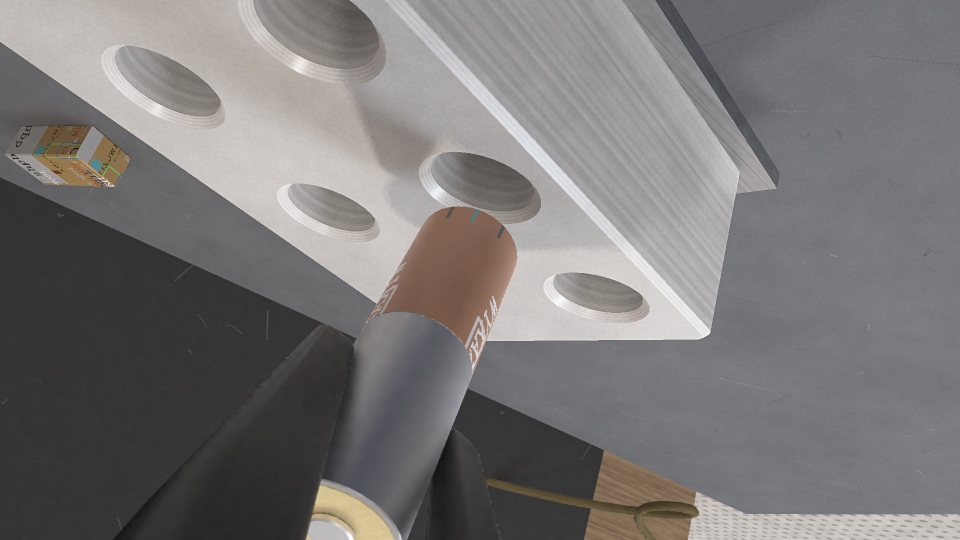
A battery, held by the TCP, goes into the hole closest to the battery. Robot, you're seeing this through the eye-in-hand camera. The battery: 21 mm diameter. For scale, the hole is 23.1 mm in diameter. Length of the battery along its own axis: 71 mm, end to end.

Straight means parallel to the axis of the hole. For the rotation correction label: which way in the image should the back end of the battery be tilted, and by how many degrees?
Right, 5°
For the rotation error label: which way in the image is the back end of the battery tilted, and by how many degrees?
Left, 5°
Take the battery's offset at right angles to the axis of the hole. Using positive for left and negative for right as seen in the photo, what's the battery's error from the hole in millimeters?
-1.6 mm
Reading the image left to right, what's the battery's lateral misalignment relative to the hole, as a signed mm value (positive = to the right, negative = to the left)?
+1.6 mm
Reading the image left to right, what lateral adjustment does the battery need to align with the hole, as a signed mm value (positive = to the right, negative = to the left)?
-1.6 mm
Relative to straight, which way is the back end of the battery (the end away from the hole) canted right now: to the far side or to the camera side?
Camera side
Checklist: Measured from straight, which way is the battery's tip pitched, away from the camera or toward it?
The tip is pitched 26° away from the camera.
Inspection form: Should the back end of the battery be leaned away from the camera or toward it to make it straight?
The back end should be leaned 26° away from the camera.
